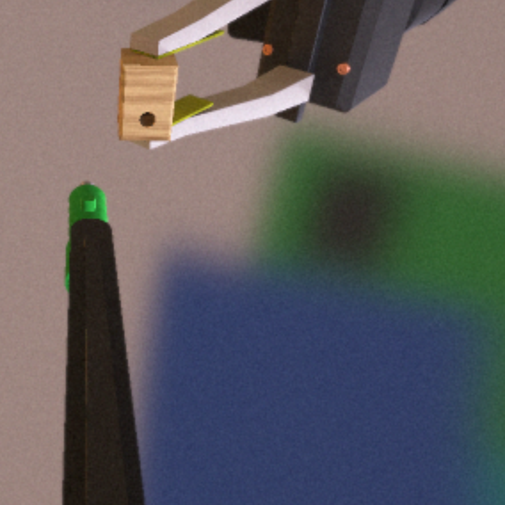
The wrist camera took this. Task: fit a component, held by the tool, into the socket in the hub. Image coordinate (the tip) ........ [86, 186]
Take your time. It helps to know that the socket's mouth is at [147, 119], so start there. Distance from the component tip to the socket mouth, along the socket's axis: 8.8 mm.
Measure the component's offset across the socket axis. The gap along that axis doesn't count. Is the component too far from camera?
Yes
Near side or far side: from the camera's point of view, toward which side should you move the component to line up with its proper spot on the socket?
Near side
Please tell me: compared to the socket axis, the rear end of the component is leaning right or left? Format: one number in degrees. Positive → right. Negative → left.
2
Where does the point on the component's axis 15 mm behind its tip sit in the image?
[87, 214]
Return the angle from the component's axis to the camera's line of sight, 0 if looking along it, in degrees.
31°
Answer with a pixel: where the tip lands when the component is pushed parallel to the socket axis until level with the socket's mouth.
[87, 171]
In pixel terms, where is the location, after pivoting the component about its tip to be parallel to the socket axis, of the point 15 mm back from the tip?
[85, 215]
